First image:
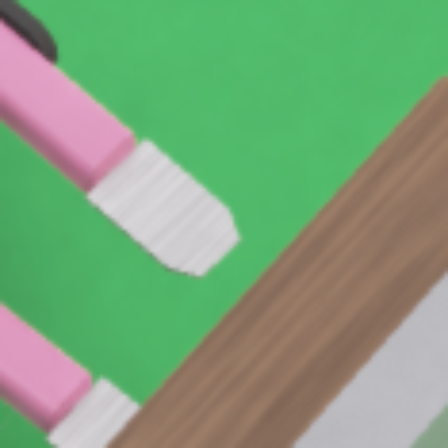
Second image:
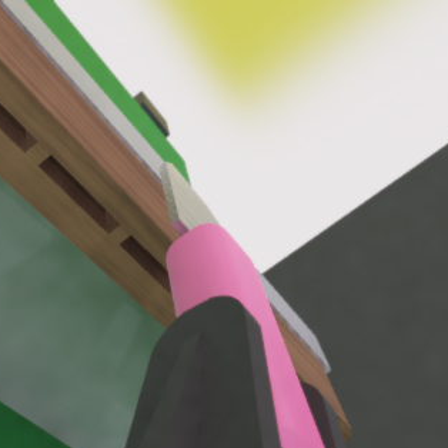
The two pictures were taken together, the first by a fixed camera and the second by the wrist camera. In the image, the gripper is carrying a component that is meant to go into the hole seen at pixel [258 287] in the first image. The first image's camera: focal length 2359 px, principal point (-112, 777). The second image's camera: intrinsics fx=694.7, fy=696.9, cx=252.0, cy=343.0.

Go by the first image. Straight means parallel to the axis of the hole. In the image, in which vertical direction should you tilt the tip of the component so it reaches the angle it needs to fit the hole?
Up
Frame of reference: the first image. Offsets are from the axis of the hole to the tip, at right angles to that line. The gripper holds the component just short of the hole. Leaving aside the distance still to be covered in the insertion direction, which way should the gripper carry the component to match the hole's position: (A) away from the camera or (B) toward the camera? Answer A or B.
A
